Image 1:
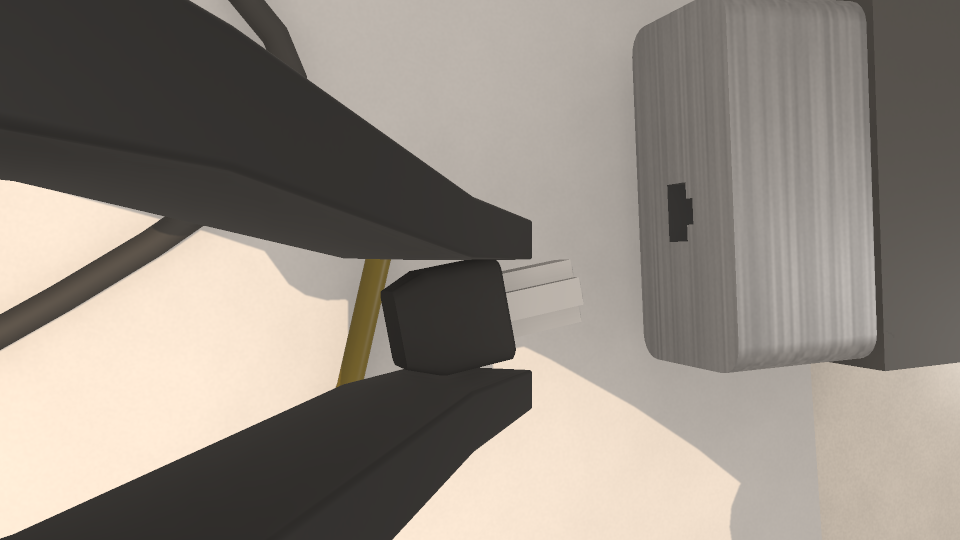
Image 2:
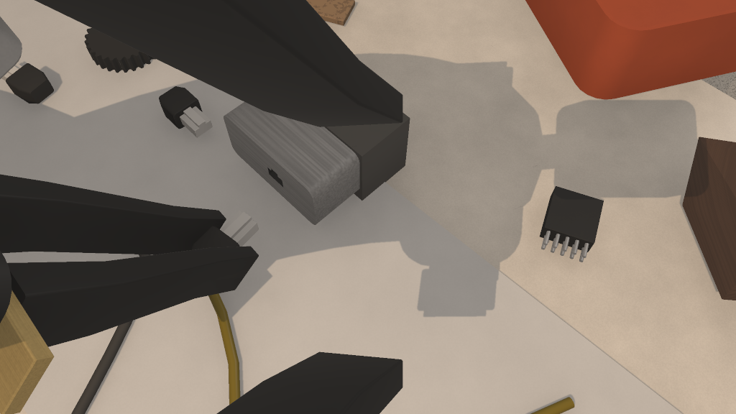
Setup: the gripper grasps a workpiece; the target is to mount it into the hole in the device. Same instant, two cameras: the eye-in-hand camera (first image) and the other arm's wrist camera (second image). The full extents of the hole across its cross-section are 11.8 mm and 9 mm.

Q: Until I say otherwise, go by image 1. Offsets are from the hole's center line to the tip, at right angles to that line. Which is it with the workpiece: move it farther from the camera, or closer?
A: Move it farther from the camera, 5.7 mm.
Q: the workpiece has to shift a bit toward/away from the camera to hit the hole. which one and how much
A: away, 5.7 mm
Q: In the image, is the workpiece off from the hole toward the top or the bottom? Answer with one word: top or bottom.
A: bottom
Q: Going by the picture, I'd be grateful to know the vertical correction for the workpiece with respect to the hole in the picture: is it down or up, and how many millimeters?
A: Up, 13.9 mm
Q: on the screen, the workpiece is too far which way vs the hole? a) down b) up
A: a
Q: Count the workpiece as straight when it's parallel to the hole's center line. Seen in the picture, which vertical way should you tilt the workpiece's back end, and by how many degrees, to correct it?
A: Up, 8.1°
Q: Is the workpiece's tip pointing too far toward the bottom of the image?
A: No
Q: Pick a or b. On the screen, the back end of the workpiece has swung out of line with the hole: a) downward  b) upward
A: a
